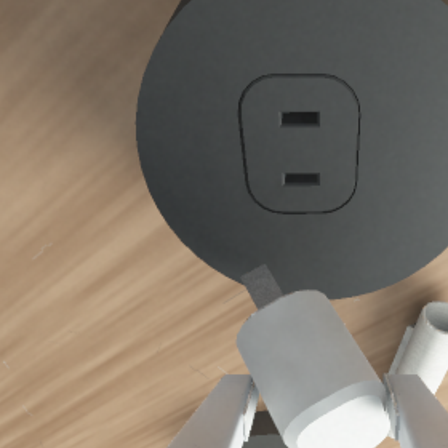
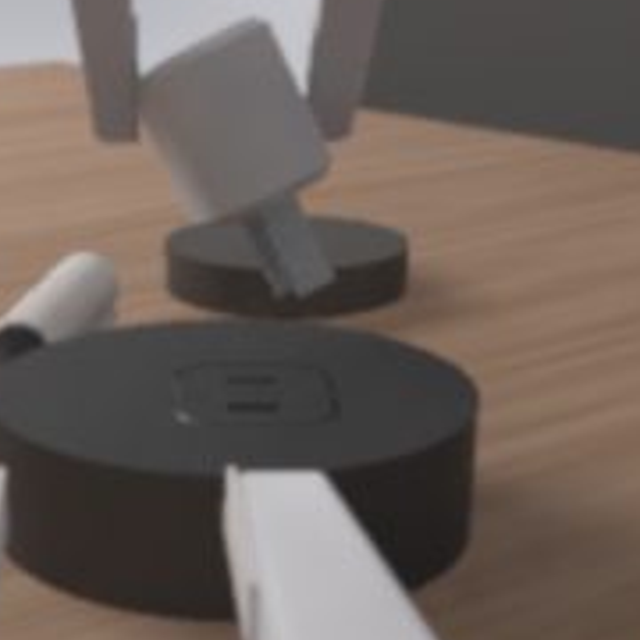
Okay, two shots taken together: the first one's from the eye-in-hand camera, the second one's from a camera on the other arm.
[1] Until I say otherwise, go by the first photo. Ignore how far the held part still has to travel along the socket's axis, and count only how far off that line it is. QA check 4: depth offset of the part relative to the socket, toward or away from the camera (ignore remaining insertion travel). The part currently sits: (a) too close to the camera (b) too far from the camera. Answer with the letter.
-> b
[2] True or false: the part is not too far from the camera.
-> False
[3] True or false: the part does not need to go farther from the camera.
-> True
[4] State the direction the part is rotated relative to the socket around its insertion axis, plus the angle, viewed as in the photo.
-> counterclockwise, 15°
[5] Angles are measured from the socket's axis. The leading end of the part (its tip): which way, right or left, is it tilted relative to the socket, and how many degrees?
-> Left, 27°
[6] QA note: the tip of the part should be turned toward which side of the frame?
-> Right
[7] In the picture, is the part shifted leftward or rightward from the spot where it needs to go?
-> It's shifted leftward.
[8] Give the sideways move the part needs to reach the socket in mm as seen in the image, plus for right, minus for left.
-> +6 mm
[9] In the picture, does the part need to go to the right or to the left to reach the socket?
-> It needs to go to the right.
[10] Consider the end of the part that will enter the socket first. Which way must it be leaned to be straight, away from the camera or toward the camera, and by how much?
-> Away from the camera, 5°
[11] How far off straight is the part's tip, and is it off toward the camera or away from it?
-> 5°, toward the camera
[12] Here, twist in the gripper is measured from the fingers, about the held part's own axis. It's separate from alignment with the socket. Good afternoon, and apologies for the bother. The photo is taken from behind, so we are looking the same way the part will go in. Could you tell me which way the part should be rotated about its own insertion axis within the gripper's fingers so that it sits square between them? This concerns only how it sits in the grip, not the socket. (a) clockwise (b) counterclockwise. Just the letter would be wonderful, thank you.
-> a
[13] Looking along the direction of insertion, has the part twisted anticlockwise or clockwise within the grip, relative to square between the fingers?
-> anticlockwise
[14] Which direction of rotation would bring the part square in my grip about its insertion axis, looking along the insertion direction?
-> Clockwise
